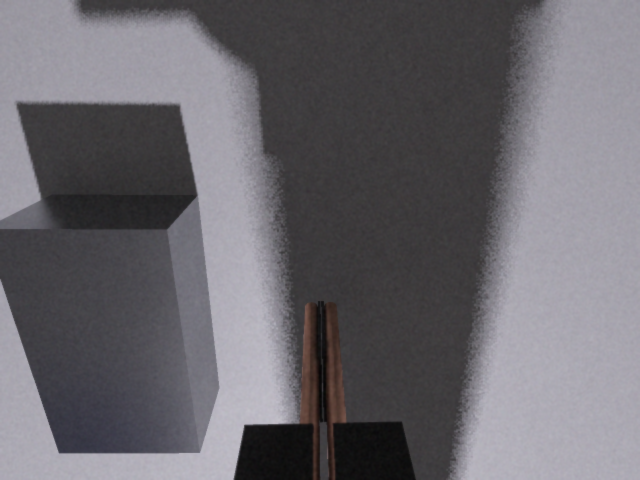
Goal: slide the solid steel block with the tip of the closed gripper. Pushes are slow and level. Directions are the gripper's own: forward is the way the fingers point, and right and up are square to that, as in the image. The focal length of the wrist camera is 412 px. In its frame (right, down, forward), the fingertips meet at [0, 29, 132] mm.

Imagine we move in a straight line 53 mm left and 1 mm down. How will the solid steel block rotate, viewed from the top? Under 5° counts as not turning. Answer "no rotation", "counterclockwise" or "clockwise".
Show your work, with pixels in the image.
The push goes from [321, 330] to [157, 337].
In the image, it goes mostly left.
The center of mass is at [127, 325]. Projected to the push's height, it's at [120, 336].
The push's line passes through the center of mass.
Pushing left, through the center of mass, slides it with almost no turn.
Answer: no rotation
